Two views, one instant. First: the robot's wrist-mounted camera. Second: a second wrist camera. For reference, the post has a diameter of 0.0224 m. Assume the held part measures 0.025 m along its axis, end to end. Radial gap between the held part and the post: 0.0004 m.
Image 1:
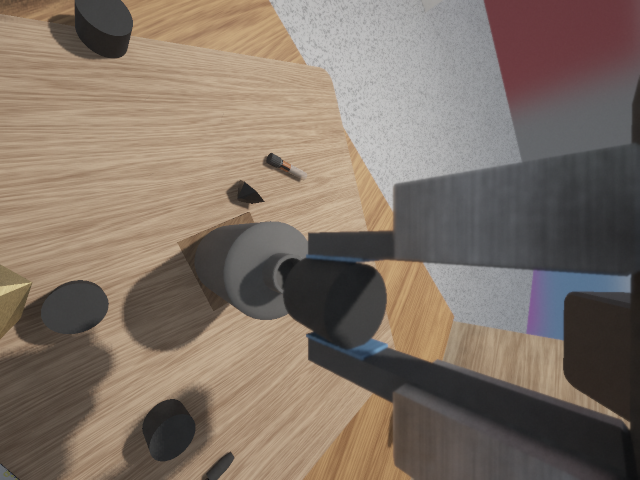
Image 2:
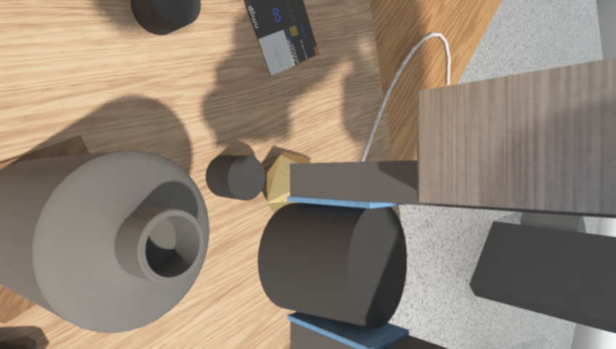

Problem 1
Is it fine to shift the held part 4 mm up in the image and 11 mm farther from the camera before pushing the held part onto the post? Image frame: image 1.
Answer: No. Tilt the held part's rear end 2.0 degrees up in the image, pivoting on its leading end. Then make that move, and push it straight on.
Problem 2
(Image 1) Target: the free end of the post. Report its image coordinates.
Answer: [291, 275]
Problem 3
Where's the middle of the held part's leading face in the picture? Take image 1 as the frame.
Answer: [313, 289]
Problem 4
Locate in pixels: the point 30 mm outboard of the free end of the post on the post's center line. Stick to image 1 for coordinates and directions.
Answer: [325, 283]
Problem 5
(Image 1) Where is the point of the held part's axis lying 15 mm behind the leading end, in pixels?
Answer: [337, 298]
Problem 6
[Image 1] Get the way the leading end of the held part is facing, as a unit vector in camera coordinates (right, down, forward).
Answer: [-0.58, -0.06, 0.81]
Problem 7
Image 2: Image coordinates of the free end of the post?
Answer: [174, 246]
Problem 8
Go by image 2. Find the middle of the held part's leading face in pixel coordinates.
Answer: [294, 254]
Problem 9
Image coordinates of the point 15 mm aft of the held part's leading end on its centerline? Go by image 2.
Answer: [341, 259]
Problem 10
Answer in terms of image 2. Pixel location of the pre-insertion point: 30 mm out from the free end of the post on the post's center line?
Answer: [241, 258]
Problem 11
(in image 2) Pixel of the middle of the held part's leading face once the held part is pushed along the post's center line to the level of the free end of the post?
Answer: [205, 241]
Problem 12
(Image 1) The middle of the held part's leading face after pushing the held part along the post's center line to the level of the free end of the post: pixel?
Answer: [272, 276]
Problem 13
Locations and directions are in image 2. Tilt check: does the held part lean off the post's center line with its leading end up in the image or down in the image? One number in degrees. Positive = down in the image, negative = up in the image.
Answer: 2.1
